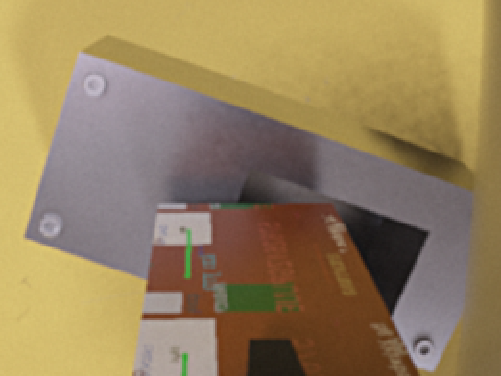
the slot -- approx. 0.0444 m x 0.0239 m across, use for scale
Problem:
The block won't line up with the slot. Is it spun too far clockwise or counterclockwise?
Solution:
It's spun 19° too far counterclockwise.
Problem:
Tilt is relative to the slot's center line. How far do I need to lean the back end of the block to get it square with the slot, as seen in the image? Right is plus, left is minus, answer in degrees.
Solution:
-2°
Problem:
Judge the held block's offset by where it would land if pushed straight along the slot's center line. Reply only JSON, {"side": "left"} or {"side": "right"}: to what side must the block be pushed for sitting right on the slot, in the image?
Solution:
{"side": "right"}
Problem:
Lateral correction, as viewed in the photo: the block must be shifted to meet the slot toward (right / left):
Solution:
Right
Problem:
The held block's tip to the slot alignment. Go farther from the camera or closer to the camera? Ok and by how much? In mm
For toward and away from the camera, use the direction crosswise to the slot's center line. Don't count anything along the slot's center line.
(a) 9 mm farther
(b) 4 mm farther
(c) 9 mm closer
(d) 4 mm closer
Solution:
a
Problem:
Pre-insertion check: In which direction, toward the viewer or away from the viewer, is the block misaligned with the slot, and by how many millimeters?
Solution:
Toward the viewer, 9 mm
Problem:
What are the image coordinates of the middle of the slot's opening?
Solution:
(323, 247)
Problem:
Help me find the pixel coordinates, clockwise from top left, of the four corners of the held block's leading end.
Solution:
(163, 207), (327, 206), (324, 268), (164, 270)
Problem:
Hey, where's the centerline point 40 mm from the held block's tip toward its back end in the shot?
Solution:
(258, 318)
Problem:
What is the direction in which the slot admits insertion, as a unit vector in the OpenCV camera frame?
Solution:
[0.02, -0.28, 0.96]
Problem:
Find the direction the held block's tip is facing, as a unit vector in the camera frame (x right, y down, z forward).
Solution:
[-0.02, -0.29, 0.96]
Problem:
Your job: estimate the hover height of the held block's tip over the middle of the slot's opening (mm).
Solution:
10 mm
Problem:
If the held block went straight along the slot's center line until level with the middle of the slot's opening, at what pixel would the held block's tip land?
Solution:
(244, 224)
